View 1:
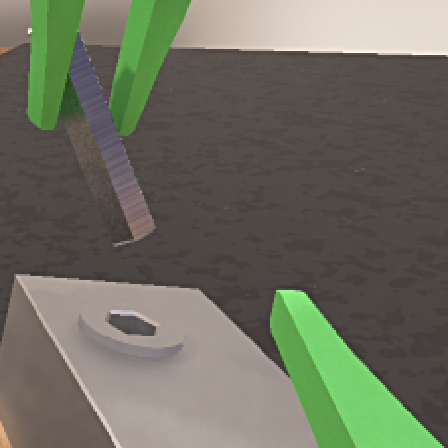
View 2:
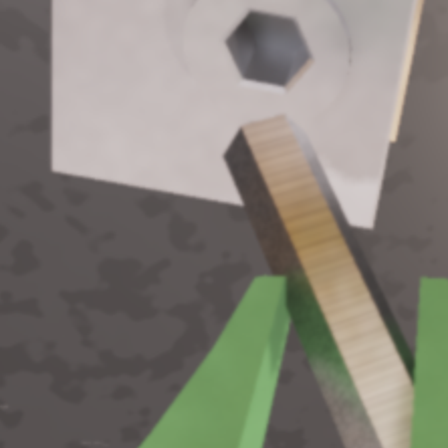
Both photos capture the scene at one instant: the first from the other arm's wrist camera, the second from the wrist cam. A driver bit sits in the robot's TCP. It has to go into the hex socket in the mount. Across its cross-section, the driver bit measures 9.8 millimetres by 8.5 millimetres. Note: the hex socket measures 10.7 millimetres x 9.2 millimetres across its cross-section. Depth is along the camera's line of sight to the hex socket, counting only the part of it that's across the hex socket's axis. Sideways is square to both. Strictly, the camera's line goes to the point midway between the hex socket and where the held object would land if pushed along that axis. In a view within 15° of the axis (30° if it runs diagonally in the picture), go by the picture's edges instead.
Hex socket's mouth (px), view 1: (132, 322)
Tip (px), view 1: (134, 236)
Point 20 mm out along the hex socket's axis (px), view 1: (157, 225)
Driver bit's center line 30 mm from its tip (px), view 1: (74, 86)
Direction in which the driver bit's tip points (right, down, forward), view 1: [0.39, 0.90, 0.18]
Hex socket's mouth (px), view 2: (266, 52)
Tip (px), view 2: (262, 140)
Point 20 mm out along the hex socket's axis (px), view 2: (237, 127)
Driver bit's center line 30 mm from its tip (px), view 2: (362, 361)
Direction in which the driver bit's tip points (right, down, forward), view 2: [-0.42, -0.78, 0.47]
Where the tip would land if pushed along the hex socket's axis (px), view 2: (284, 78)
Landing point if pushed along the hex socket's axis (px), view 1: (114, 314)
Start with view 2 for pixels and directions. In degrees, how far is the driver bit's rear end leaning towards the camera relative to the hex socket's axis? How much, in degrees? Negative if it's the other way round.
-13
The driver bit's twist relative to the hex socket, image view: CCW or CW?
CCW
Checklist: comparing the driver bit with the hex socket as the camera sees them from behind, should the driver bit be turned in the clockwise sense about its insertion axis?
Yes
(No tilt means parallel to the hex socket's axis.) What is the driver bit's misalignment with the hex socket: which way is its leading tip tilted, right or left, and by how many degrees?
Left, 33 degrees
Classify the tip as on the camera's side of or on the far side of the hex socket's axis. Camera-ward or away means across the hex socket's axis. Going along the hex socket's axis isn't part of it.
Far side
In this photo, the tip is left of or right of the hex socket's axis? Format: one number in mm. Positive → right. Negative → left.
+3
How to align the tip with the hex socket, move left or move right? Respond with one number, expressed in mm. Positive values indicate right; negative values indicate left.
-3
